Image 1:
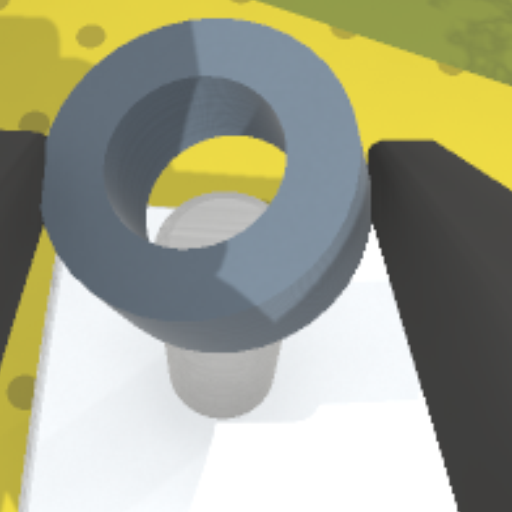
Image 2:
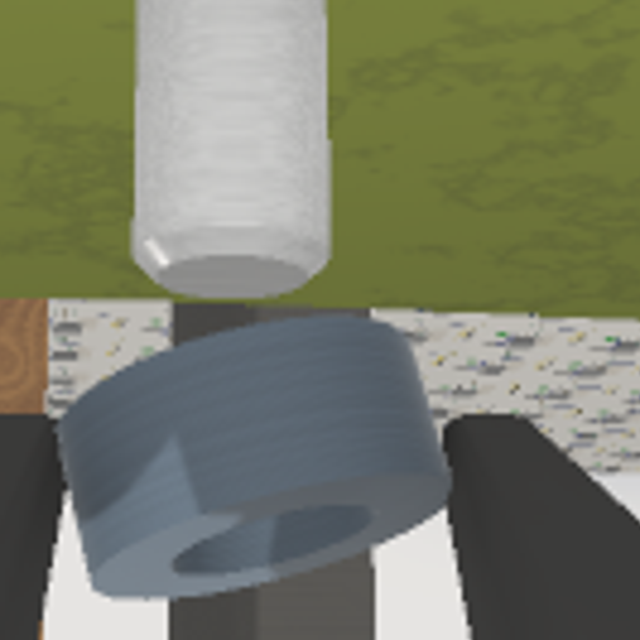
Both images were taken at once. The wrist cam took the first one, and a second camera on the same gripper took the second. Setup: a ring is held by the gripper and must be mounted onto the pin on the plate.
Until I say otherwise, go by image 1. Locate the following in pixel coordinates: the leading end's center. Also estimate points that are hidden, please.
(225, 210)
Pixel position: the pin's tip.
(226, 248)
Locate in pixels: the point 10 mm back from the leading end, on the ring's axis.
(202, 174)
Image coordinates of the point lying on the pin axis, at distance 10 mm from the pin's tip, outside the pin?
(227, 211)
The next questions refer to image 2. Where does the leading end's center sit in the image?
(233, 392)
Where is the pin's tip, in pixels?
(231, 278)
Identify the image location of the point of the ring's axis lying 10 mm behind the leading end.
(262, 499)
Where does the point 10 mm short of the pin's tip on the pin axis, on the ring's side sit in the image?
(231, 386)
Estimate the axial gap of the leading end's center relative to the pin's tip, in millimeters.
10.6 mm
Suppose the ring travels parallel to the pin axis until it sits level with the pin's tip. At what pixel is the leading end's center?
(233, 277)
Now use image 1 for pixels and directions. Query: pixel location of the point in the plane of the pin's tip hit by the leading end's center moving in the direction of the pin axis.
(224, 249)
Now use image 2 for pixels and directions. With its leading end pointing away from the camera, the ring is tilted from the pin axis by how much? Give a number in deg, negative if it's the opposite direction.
6
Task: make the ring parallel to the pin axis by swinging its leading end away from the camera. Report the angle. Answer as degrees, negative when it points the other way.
-6
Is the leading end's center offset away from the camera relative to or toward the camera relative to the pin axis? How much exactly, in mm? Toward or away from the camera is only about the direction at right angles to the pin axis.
Toward, 0.2 mm
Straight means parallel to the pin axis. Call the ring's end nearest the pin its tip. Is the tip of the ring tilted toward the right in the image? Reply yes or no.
no
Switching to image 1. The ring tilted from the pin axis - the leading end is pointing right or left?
Right
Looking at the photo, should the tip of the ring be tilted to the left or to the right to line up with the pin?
To the left.
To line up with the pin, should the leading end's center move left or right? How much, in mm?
Right, 0.2 mm
